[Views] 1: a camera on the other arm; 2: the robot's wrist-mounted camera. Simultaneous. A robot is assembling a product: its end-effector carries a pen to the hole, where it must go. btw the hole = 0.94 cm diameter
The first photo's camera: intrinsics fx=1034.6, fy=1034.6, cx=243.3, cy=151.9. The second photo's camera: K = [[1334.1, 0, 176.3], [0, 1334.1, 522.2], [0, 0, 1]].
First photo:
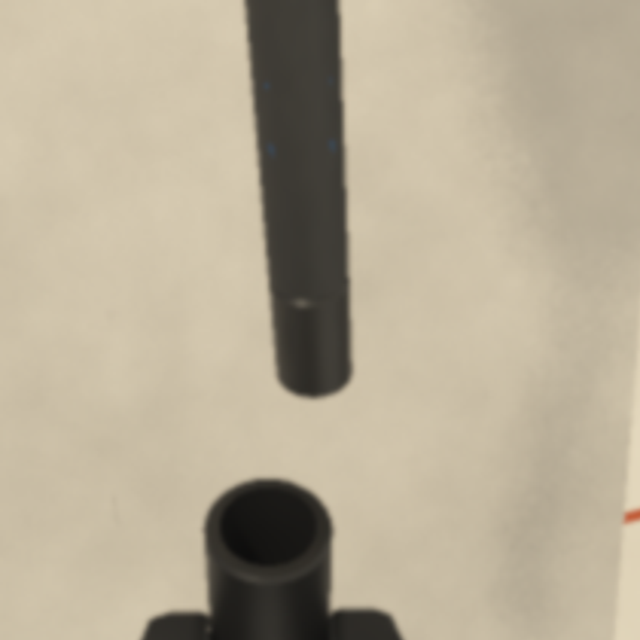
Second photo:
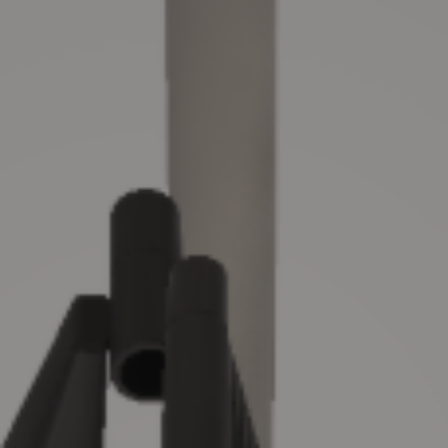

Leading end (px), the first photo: [314, 377]
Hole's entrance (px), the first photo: [268, 525]
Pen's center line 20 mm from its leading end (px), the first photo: [305, 229]
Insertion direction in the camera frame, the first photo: [0.02, 0.87, 0.50]
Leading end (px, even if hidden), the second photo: [198, 276]
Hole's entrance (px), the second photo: [150, 373]
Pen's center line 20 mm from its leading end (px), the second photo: [196, 364]
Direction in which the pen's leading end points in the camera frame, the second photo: [0.02, -0.71, 0.70]
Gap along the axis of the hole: 1.2 mm
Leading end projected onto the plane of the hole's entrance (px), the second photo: [198, 271]
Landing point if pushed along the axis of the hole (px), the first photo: [314, 385]
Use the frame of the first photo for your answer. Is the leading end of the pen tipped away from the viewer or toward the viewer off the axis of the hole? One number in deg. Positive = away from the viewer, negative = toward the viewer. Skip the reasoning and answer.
1
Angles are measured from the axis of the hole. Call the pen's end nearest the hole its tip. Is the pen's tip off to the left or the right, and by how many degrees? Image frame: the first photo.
The right, 3°
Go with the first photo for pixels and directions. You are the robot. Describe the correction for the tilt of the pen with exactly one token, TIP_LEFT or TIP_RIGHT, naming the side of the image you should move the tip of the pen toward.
TIP_LEFT
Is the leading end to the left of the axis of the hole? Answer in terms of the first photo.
No
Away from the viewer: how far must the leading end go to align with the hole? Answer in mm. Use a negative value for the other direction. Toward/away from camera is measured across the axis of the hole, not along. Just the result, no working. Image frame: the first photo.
-19.3
